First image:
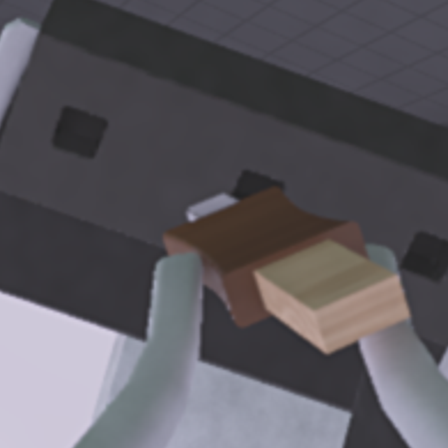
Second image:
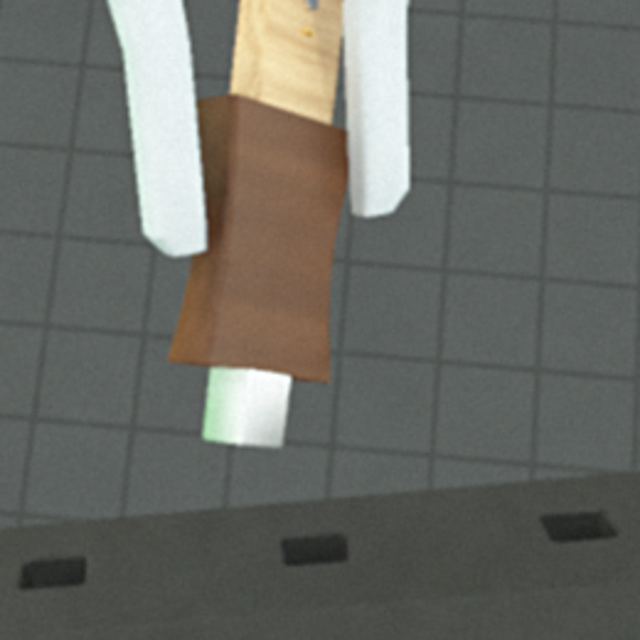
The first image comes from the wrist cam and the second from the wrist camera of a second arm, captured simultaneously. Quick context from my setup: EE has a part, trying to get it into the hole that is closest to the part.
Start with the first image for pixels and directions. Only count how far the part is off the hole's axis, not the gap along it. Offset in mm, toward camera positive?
2.3 mm
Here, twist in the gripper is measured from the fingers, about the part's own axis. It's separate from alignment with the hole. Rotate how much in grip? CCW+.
-15°
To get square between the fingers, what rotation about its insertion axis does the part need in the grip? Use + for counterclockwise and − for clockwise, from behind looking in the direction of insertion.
-15°
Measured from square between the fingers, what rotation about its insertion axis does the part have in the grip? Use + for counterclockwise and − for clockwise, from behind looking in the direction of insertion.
15°
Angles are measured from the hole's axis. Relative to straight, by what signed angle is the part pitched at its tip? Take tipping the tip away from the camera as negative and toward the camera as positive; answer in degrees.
-16°
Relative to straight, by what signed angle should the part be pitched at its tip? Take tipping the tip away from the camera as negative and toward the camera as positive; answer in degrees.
+16°
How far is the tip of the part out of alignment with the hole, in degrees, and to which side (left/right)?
19 degrees, left
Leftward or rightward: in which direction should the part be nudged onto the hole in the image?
Rightward
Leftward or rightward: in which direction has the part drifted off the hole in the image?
Leftward
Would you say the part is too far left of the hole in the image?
Yes
